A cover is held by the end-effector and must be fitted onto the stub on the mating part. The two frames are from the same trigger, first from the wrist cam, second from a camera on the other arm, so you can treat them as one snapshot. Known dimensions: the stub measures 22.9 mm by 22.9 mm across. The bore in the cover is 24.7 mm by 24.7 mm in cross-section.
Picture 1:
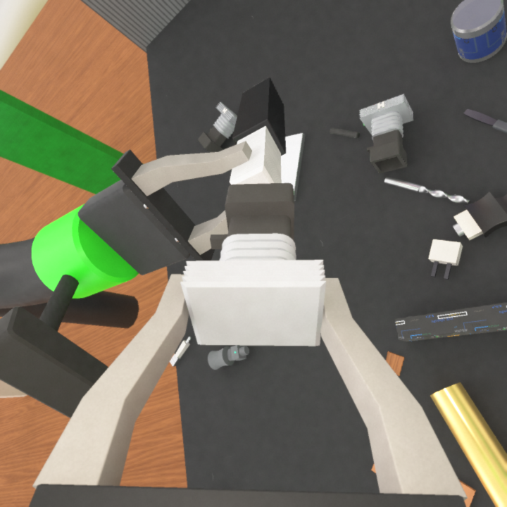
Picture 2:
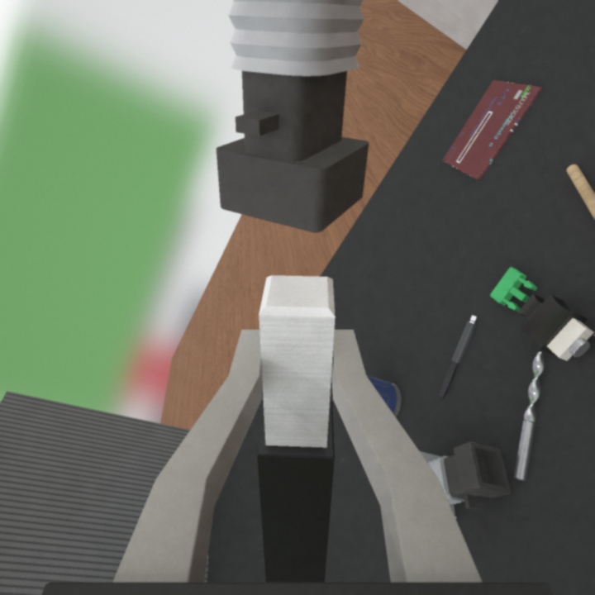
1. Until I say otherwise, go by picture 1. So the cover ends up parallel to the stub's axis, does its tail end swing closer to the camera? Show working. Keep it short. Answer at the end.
If it were straight, the cover would be seen about 33° from end-on
It's seen about 35° from end-on
Its tail end leans 35 - 33 = 2° farther from the camera, so its leading end points closer to the camera
So: yes
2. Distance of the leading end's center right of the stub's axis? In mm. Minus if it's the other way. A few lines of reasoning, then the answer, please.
Leading end at (262, 210), stub at (255, 190)
Gap along the axis ≈ 27.3 mm
Pushed straight on, it lands at (263, 184)
Its miss has a component of 7.1 px right
Scale that way ≈ 1.7 px/mm
Offset = 7.1 / 1.7 = 4.2 mm
So: +4.2
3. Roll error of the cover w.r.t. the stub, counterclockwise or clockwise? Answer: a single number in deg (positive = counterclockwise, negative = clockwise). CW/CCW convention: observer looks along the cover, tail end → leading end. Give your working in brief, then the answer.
Across its leading end, its midline runs from (231, 210) to (293, 209)
Matched to the stub, that would run from (235, 221) to (289, 198)
So it's rolled about 26° clockwise
So: -26
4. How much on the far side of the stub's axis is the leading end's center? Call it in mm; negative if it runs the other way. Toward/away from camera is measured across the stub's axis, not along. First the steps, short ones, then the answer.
Picture 1: leading end at (262, 210), stub at (255, 190)
Picture 2: leading end at (294, 202), stub at (298, 290)
Let g be the gap along the axis, d the offset away from picture 1's camera, and s the offset to the right in picture 1
s ≈ 4.1 mm
In picture 1 it looks 9.8 mm out along the axis: 0.5 g + 0.86 d - 0.02 s = 9.8
In picture 2 it looks 26.4 mm out along the axis: 0.85 g - 0.3 d + 0.43 s = 26.4
Solving: g = 27.4 mm, d = -4.4 mm
So: -4.4
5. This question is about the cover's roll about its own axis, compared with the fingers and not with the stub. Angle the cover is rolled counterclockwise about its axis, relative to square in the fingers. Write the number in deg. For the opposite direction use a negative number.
+4
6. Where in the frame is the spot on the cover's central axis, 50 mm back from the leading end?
(257, 278)
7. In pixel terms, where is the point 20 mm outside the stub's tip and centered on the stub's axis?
(254, 209)
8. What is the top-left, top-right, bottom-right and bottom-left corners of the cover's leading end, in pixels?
(227, 184), (293, 182), (292, 233), (234, 234)
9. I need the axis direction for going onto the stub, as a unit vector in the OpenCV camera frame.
[0.05, -0.64, 0.77]
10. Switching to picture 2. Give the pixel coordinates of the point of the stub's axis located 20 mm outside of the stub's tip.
(298, 233)
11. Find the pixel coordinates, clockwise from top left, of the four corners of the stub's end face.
(271, 275), (327, 276), (328, 307), (266, 306)
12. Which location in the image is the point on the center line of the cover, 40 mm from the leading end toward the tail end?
(298, 47)
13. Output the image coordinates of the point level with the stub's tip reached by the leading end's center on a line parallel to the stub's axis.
(294, 281)
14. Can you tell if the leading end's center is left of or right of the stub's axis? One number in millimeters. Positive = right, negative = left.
-1.4
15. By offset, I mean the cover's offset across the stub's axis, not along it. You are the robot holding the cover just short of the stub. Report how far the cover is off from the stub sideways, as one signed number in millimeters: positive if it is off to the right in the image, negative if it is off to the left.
-1.4 mm
